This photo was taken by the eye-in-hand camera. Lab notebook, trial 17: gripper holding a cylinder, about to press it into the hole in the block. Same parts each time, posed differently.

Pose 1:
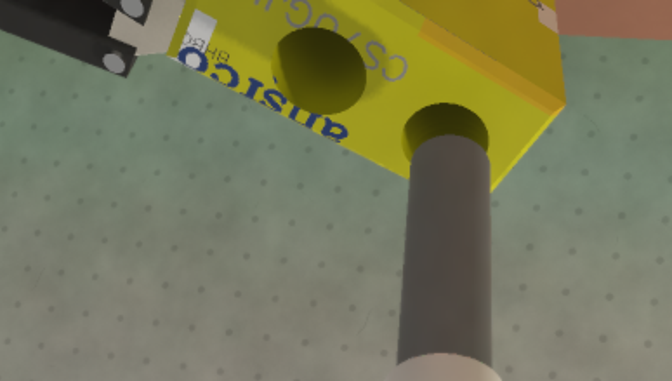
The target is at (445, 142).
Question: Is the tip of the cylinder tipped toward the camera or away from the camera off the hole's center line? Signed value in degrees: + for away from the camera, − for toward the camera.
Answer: -2.0
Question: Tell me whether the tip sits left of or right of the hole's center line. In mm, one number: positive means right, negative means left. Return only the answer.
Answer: 1
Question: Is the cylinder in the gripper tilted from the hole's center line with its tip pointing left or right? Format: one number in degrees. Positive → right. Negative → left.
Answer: 0.6
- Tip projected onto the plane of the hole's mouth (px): (451, 124)

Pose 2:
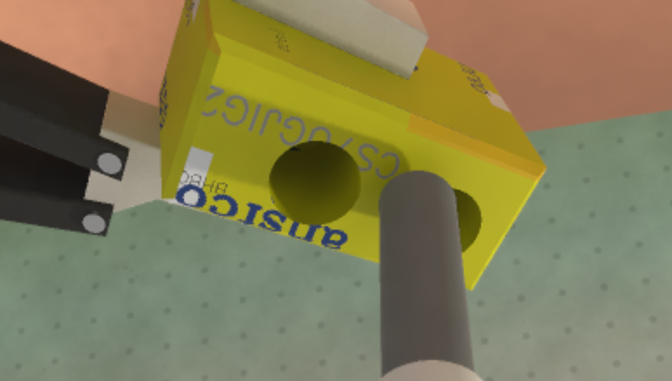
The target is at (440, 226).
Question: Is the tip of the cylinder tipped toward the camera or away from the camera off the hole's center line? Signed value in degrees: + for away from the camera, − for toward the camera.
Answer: -0.6
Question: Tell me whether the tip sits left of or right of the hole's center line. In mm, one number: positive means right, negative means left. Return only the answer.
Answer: -3
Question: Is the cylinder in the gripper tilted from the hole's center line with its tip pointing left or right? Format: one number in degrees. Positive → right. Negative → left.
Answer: 11.6
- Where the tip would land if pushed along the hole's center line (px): (413, 193)

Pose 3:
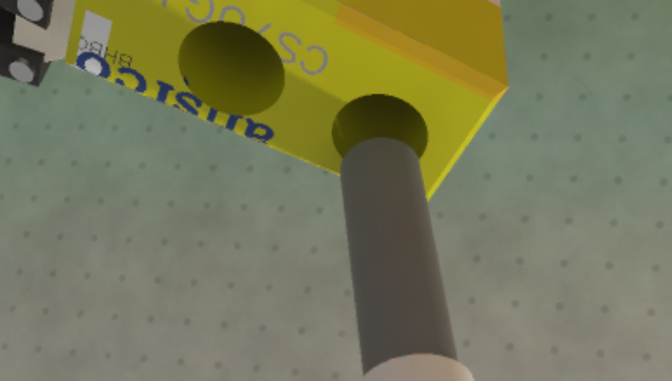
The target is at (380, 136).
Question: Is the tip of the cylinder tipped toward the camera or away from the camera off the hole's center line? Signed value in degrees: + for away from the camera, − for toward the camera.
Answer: 0.7
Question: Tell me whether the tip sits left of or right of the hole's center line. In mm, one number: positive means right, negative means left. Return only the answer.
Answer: 0
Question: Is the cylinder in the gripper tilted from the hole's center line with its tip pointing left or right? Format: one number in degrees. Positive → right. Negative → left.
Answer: -7.2
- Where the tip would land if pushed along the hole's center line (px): (380, 158)

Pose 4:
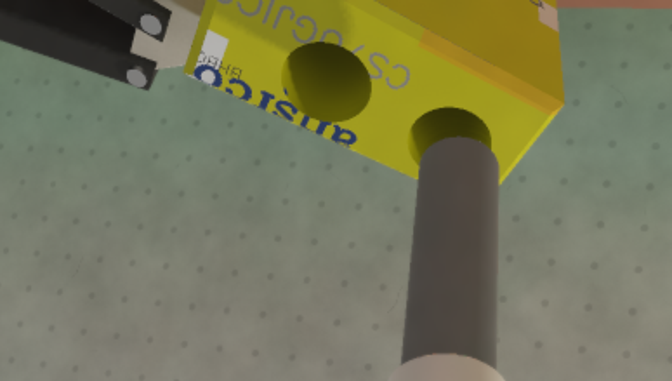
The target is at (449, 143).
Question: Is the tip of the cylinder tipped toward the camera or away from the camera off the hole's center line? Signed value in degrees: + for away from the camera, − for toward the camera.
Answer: 0.3
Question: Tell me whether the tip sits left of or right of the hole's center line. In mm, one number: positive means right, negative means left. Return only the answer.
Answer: 2
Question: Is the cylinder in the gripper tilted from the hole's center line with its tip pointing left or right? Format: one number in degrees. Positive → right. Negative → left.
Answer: 1.2
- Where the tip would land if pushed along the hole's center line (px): (460, 106)

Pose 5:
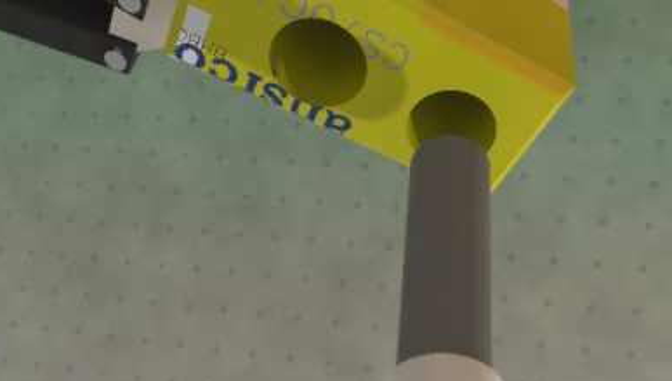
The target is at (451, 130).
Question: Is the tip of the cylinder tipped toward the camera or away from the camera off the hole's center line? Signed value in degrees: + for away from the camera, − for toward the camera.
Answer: 0.0
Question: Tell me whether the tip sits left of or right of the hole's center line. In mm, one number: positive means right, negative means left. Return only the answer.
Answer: 0
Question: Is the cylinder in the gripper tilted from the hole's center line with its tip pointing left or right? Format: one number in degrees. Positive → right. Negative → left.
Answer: 0.0
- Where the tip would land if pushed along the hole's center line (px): (451, 130)

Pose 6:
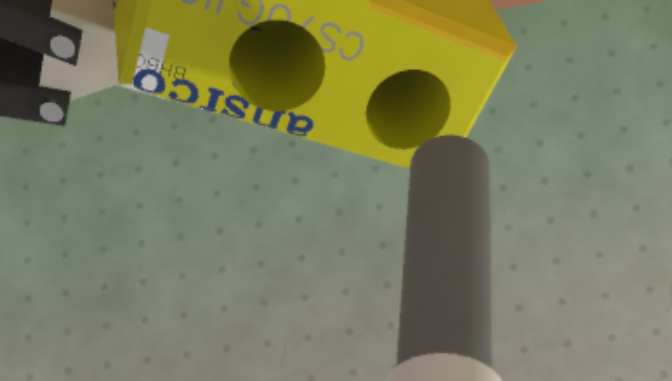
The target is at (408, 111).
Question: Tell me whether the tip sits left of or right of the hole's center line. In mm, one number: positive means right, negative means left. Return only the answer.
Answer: 3
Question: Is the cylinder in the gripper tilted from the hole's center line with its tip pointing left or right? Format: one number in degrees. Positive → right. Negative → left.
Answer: 17.0
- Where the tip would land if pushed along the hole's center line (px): (421, 104)

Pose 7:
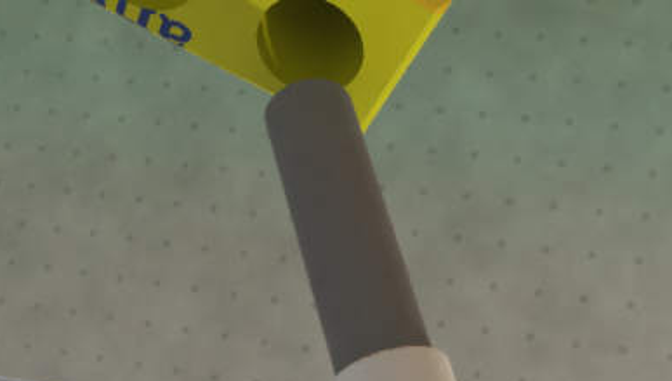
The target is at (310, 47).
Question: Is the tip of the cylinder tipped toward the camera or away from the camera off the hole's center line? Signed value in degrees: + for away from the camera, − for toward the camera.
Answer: -6.2
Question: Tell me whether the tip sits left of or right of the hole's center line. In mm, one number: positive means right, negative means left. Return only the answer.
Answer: 2
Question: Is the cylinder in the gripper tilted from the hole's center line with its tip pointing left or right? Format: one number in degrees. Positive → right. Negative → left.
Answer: -20.8
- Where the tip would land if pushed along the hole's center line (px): (314, 84)

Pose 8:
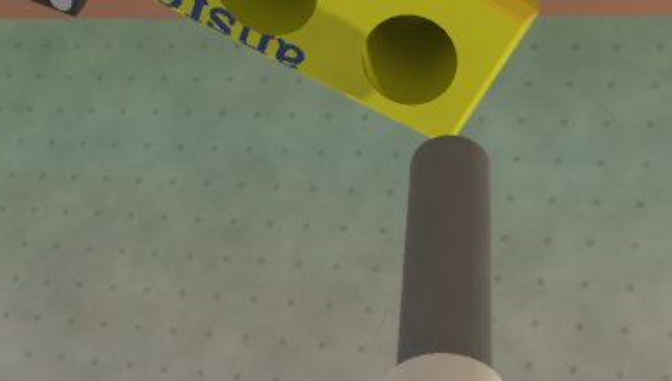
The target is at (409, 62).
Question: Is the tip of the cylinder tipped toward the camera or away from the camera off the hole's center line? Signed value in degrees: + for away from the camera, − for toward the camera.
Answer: -3.2
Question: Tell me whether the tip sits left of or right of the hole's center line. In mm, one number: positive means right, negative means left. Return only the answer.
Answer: 9
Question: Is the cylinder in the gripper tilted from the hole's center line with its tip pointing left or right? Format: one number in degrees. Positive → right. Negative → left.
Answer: 0.3
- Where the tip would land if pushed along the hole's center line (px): (451, 122)
